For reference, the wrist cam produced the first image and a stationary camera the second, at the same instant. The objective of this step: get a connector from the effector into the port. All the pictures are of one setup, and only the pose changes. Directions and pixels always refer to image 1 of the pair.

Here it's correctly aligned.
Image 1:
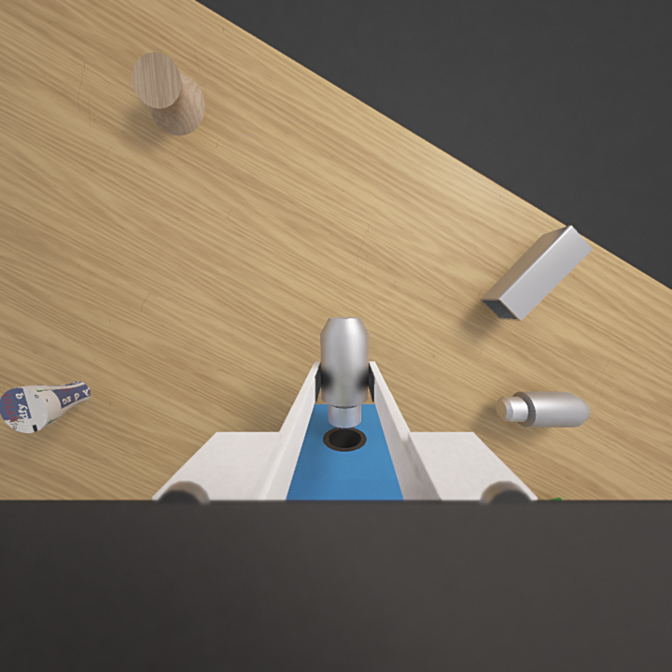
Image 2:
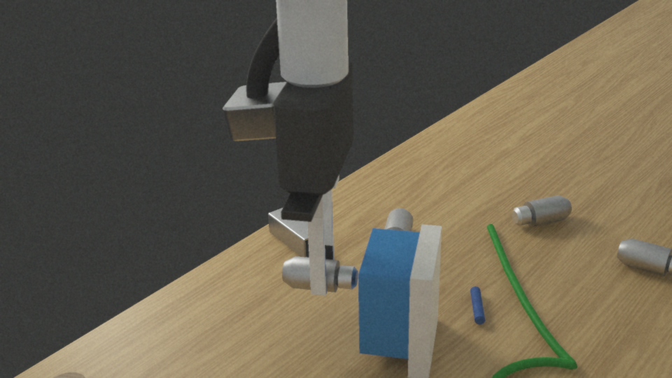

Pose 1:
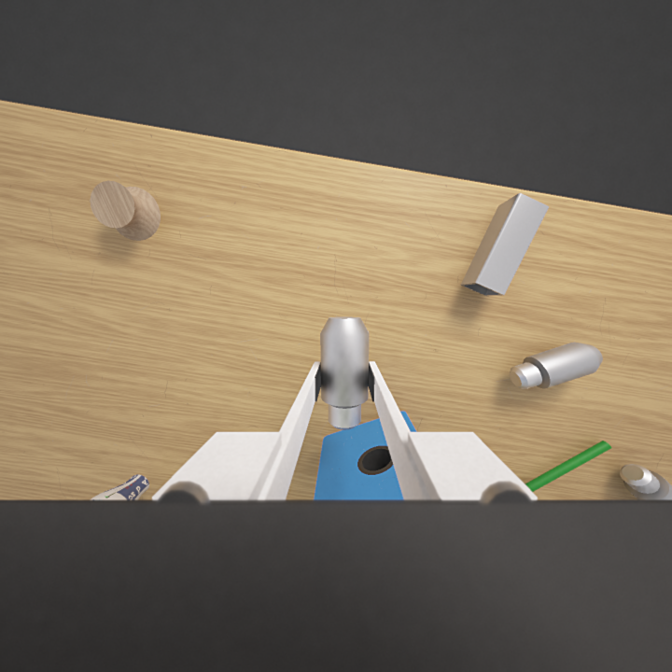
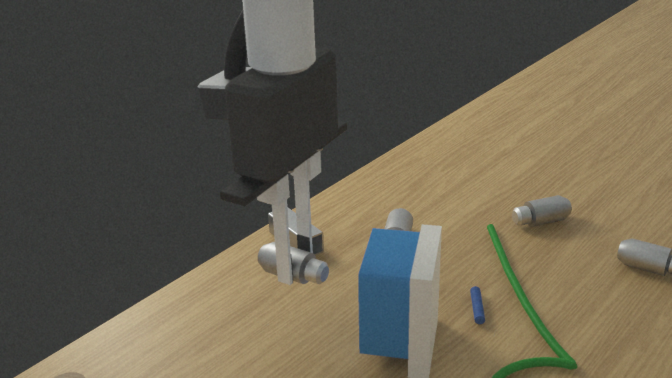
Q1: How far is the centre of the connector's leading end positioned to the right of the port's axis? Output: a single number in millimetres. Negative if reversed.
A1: -9.0

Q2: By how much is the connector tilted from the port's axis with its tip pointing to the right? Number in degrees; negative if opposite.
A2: -19.1

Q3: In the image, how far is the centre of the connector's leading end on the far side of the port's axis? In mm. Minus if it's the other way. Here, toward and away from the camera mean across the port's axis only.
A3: -5.6

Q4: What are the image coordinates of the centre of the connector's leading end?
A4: (344, 424)

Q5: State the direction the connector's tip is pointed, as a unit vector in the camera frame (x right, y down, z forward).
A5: [0.00, 0.99, 0.14]

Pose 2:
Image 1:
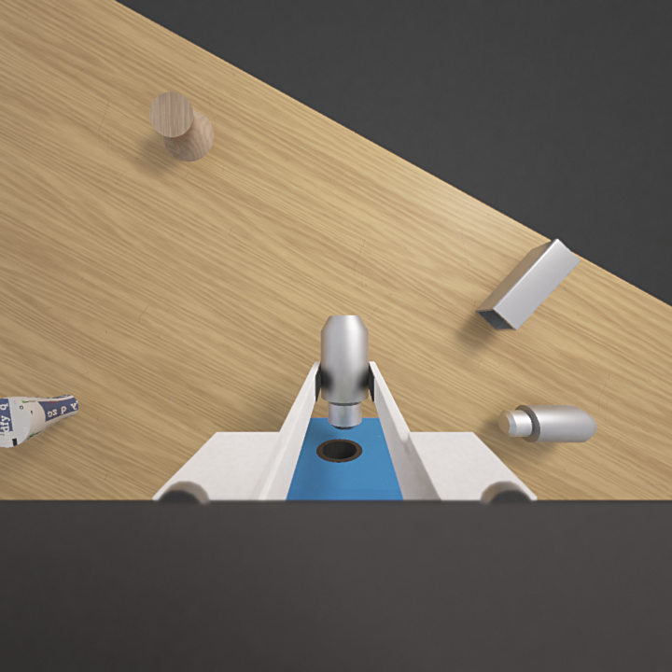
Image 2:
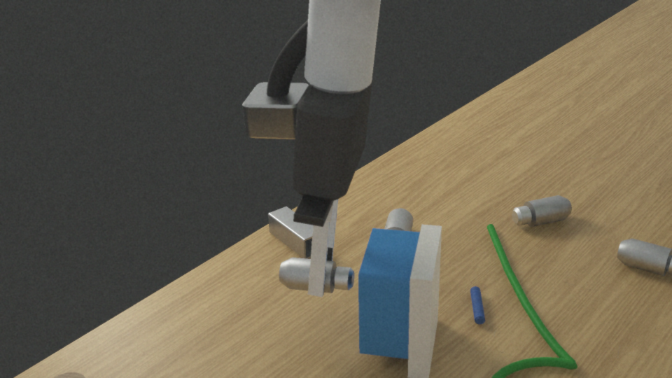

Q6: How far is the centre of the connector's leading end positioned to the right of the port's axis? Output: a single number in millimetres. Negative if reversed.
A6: 2.4

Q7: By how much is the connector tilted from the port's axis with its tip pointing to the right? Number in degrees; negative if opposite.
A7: 0.0

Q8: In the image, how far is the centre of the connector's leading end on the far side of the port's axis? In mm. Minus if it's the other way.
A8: 2.8

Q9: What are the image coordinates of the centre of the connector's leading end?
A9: (344, 424)

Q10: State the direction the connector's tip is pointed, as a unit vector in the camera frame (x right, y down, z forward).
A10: [0.00, 1.00, 0.04]

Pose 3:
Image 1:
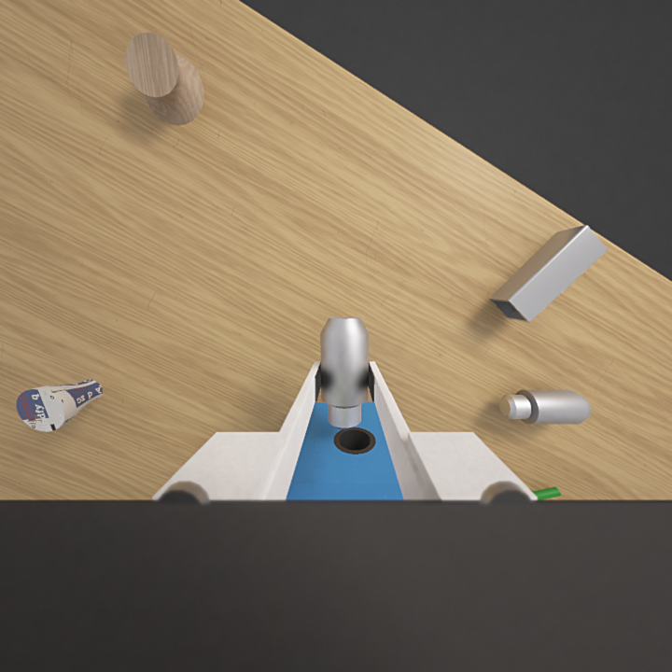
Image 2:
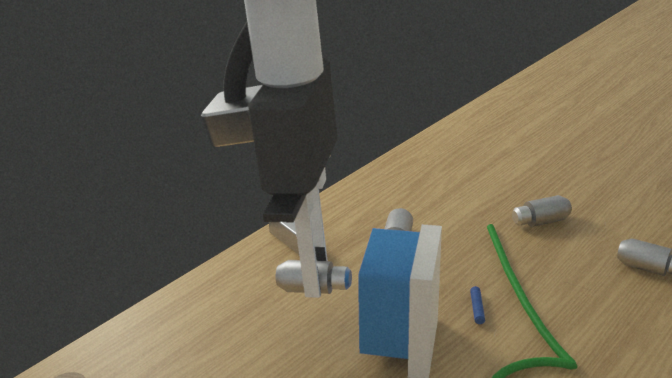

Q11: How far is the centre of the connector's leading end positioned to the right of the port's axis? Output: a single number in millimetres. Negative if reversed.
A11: -5.0

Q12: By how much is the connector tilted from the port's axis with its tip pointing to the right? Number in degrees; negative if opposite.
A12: 0.1

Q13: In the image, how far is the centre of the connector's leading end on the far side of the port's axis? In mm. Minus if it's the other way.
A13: -3.2

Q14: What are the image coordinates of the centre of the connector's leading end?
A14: (344, 424)

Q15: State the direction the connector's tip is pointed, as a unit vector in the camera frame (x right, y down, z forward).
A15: [0.00, 0.99, 0.14]
